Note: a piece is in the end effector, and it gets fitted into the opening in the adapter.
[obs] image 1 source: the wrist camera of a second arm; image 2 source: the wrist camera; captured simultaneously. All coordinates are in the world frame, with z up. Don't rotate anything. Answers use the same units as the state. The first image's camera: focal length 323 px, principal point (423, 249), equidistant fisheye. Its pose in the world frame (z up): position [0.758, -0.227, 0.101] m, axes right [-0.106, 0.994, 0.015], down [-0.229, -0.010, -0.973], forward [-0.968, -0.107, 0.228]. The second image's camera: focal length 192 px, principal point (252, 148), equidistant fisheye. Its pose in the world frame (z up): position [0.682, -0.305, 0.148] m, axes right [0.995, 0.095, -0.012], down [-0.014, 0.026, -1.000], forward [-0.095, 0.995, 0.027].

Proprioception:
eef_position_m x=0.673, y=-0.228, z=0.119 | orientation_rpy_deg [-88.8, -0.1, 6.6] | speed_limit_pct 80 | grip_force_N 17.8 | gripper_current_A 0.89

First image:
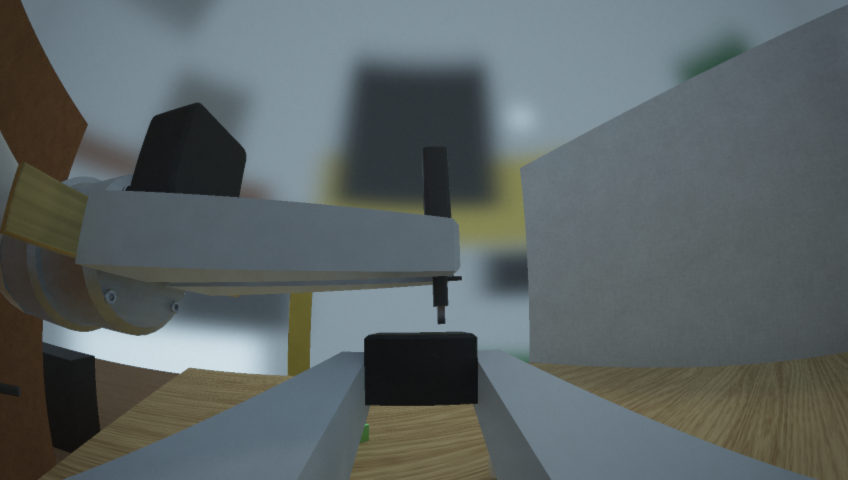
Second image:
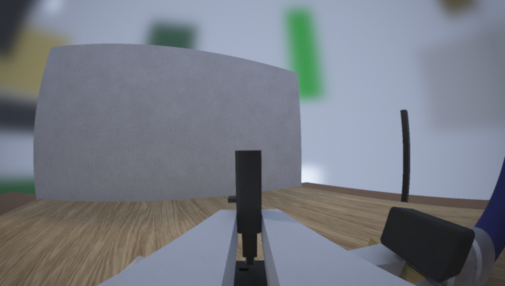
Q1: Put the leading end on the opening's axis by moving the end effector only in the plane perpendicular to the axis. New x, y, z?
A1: x=0.670, y=-0.229, z=0.119
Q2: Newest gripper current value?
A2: 0.89 A
